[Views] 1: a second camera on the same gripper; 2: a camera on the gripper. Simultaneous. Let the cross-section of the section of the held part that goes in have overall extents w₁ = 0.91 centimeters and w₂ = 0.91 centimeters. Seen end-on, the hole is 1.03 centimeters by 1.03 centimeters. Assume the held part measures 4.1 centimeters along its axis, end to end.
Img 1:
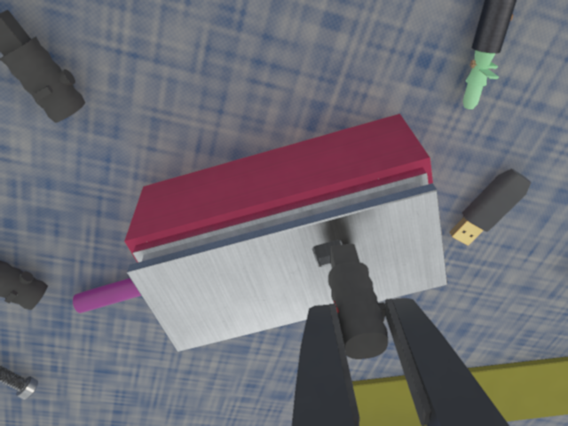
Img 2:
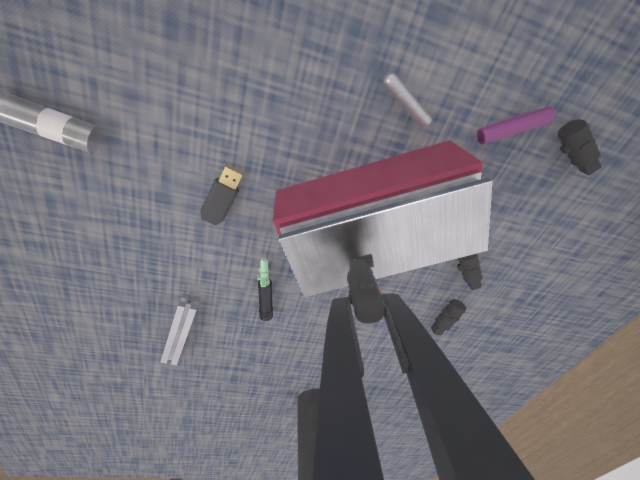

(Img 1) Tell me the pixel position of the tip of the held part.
(342, 252)
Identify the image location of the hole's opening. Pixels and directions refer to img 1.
(329, 253)
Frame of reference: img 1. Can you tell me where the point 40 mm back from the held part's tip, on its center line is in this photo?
(366, 344)
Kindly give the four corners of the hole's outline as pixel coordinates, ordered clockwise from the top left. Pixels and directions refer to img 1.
(312, 247), (339, 239), (345, 260), (318, 267)
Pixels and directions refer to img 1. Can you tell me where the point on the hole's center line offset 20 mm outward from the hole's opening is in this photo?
(337, 291)
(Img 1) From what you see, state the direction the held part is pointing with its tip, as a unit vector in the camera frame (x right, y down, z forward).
[-0.10, -0.65, 0.76]
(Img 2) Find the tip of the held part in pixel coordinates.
(356, 265)
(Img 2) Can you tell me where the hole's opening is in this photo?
(364, 262)
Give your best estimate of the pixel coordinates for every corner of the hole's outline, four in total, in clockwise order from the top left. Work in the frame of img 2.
(354, 258), (371, 254), (374, 267), (357, 271)
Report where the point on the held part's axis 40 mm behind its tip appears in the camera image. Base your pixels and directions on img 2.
(370, 311)
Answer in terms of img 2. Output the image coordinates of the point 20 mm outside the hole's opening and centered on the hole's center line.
(371, 286)
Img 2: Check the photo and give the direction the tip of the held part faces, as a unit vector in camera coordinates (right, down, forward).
[-0.05, -0.47, 0.88]
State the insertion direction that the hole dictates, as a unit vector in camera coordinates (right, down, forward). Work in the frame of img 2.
[-0.08, -0.56, 0.82]
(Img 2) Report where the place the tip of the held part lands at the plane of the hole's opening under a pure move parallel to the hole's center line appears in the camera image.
(356, 264)
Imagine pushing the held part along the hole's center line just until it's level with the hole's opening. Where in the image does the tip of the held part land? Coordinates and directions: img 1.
(341, 251)
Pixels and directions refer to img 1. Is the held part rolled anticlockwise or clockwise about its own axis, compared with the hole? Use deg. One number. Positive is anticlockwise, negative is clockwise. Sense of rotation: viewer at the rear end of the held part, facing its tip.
-13
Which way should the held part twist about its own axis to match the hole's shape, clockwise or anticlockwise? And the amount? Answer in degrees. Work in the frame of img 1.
anticlockwise, 13 deg
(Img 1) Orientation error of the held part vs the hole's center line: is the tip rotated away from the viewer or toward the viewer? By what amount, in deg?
toward, 6 deg
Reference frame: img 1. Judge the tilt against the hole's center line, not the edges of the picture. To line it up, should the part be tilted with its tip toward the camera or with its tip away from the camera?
Tilt it 6° with its tip away from the camera.
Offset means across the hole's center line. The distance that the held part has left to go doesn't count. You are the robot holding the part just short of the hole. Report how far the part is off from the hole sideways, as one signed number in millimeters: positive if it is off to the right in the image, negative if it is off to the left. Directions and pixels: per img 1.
+4.8 mm
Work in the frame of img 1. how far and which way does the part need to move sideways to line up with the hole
4.8 mm left
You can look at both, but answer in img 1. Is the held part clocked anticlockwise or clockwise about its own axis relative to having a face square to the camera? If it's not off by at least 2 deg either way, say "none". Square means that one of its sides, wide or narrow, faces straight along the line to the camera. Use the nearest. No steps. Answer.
clockwise
